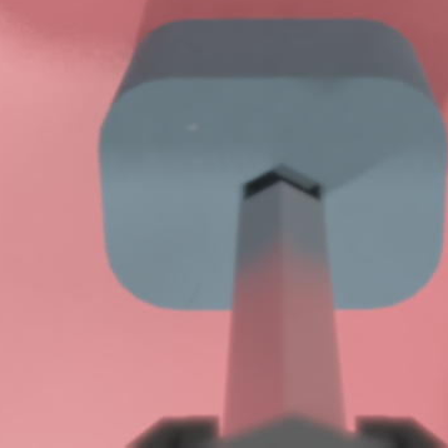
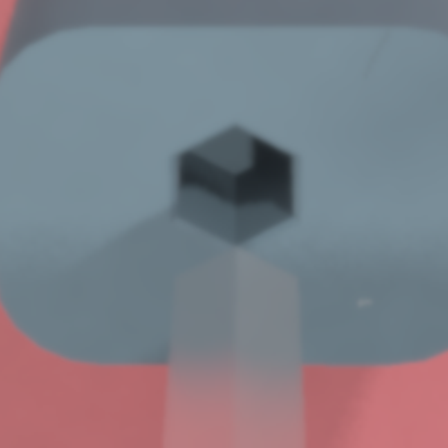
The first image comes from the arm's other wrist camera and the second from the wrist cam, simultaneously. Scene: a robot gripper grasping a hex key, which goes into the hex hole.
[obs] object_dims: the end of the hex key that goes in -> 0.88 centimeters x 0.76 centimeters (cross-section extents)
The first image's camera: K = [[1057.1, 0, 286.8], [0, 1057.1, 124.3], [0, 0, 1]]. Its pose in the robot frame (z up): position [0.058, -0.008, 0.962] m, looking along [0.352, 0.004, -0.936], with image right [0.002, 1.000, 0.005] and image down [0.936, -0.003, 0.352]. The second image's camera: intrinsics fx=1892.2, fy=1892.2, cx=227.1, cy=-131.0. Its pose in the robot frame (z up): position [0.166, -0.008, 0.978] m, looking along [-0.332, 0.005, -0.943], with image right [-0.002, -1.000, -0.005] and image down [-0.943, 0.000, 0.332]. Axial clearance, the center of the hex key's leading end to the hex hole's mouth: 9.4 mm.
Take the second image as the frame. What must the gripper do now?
Shift the hex key 3 mm toward the camera. Then push it straight in.
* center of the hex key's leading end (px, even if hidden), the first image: (281, 222)
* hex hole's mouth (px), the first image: (282, 207)
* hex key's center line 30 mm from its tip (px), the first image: (284, 424)
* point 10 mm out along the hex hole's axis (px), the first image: (282, 253)
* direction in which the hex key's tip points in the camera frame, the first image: [-0.01, -0.35, 0.94]
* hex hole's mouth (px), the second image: (235, 189)
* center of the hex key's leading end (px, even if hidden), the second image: (236, 303)
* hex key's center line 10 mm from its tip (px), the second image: (235, 398)
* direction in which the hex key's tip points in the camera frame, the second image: [0.01, -0.33, 0.94]
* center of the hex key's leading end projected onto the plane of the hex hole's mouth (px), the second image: (236, 227)
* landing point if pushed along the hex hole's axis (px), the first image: (281, 181)
